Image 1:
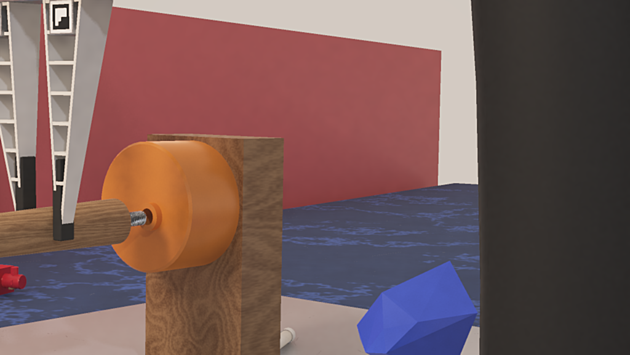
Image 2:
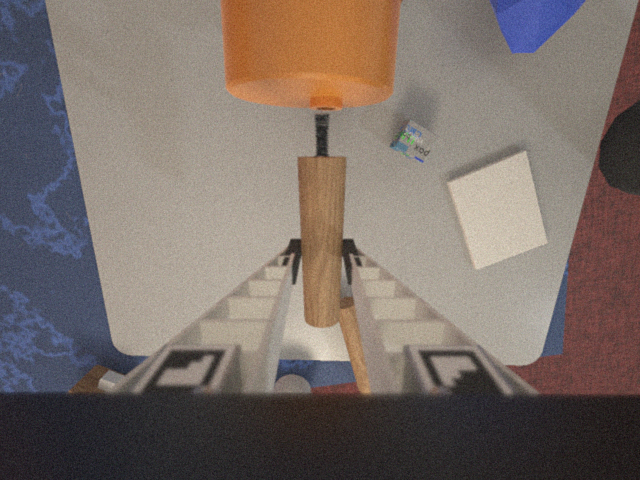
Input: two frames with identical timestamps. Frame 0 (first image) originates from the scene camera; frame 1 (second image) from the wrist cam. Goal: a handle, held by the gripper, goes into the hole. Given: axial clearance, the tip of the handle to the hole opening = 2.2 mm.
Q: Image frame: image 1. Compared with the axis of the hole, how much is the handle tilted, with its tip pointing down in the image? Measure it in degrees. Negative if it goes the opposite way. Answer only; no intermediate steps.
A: -1
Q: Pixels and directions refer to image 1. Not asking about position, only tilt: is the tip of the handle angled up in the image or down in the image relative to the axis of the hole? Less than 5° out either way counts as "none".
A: none
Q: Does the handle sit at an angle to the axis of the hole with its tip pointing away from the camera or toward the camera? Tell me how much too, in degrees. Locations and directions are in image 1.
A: 1° away
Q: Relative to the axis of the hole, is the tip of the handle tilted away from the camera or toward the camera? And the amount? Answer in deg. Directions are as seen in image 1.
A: 1° away
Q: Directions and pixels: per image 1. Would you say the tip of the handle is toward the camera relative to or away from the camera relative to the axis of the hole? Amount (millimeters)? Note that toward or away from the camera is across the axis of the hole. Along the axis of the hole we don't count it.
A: 1.8 mm away
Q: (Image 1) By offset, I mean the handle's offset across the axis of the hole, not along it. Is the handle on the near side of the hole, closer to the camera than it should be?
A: No
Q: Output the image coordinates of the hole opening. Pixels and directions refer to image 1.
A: (147, 216)
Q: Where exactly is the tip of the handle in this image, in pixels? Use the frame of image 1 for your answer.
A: (141, 217)
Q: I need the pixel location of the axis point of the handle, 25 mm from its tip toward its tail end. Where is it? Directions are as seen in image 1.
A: (107, 222)
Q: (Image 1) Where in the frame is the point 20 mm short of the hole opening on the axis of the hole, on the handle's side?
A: (119, 219)
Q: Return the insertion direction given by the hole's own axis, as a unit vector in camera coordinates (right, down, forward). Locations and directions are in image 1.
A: [0.62, -0.04, 0.78]
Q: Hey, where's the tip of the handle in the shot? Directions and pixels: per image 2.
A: (322, 113)
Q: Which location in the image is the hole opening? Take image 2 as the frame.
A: (325, 108)
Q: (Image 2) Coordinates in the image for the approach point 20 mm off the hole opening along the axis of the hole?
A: (324, 152)
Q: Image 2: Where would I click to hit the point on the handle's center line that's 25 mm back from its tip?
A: (321, 167)
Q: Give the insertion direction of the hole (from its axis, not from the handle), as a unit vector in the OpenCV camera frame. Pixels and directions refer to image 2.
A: [0.02, -0.96, -0.28]
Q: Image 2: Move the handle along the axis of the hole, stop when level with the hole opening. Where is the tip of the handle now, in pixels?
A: (322, 108)
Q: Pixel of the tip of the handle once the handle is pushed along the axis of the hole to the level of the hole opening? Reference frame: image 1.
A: (144, 217)
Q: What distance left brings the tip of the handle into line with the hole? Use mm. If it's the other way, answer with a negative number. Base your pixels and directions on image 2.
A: -1.8
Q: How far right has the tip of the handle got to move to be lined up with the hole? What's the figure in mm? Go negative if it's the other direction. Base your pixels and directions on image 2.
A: 1.8
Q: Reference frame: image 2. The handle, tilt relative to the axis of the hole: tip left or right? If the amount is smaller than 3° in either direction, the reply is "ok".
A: ok
